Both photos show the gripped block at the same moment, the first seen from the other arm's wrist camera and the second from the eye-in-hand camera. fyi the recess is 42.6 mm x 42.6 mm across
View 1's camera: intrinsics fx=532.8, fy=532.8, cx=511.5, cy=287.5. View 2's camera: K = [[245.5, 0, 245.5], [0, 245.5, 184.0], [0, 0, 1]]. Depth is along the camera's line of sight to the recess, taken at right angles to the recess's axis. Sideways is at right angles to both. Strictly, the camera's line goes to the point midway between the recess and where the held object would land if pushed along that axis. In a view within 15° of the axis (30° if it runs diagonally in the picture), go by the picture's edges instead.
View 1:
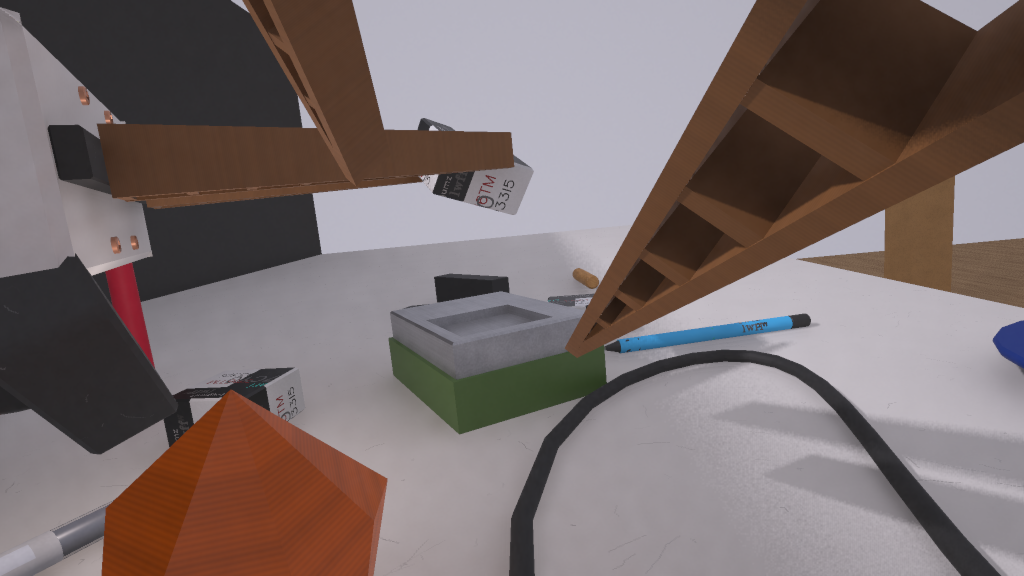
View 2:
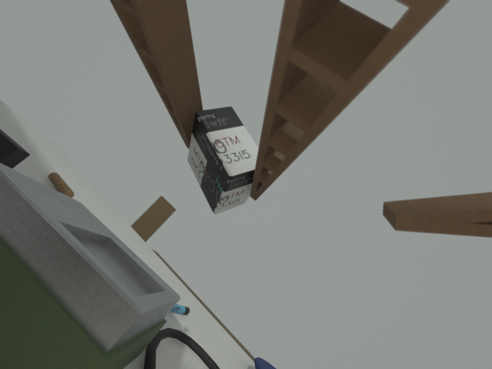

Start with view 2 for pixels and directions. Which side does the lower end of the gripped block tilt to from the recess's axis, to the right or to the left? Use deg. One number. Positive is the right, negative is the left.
-29
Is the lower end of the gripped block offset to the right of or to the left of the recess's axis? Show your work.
Lower end at [204, 166], recess at [120, 260]
Gap along the axis ≈ 57.2 mm
Pushed straight in, it lands at [113, 260]
Its miss has a component of 5.0 px to the left
Scale that way ≈ 2.32 px/mm
Offset = 5.0 / 2.32 = 2.2 mm
Answer: left
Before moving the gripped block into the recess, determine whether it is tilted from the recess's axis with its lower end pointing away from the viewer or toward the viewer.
toward
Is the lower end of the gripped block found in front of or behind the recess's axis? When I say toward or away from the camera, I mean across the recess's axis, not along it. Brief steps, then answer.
View 2: lower end at [204, 166], recess at [120, 260]
View 1: lower end at [459, 189], recess at [487, 318]
Let g be the gap along the axis, d the offset away from view 2's camera, and s the offset to the right in view 2
s ≈ -2.2 mm
In view 2 it looks 54.8 mm out along the axis: 0.98 g + 0.2 d = 54.8
In view 1 it looks -5.7 mm across the axis (right is positive): 0.71 d + 0.71 s = -5.7
Solving: g = 57.1 mm, d = -5.8 mm
Answer: in front
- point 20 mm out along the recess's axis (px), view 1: [482, 274]
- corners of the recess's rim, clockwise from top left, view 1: [425, 320], [507, 304], [553, 316], [461, 336]
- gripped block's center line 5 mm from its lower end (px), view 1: [463, 178]
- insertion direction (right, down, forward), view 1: [0.10, 0.98, 0.16]
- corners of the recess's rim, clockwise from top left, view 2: [58, 221], [110, 237], [166, 290], [135, 296]
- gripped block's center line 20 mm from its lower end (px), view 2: [238, 158]
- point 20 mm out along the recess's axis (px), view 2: [153, 226]
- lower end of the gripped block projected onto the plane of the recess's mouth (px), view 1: [474, 321]
